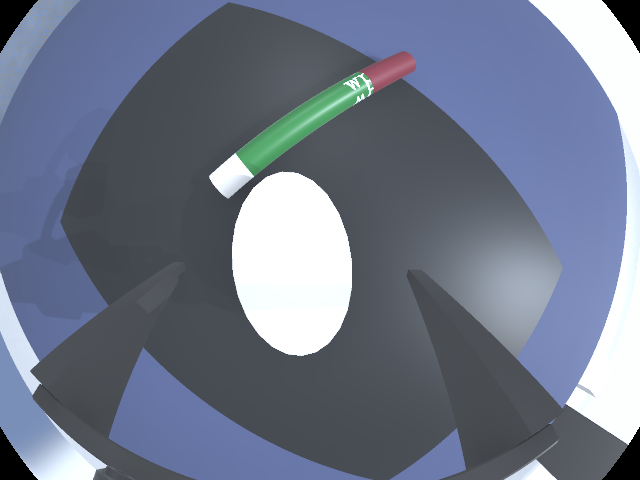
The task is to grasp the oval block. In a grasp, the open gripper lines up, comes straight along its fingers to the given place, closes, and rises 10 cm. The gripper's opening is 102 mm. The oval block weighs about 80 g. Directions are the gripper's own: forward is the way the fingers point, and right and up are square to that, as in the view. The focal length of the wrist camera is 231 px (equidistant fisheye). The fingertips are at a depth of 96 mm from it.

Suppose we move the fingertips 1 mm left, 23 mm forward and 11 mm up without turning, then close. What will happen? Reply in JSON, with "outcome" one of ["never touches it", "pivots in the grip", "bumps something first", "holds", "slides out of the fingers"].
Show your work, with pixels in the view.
Open fingertips: (200, 224) and (395, 228)
Their height above the table: 7 mm
Way in: clear.
The fingers overlap it by 30 mm from their tips.
Width at the pads: 46 mm
Once gripped, the pads press on it head-on.
Weight: about 80 g
Center of mass: (294, 263)
The pads can hold that.
Answer: {"outcome": "holds"}
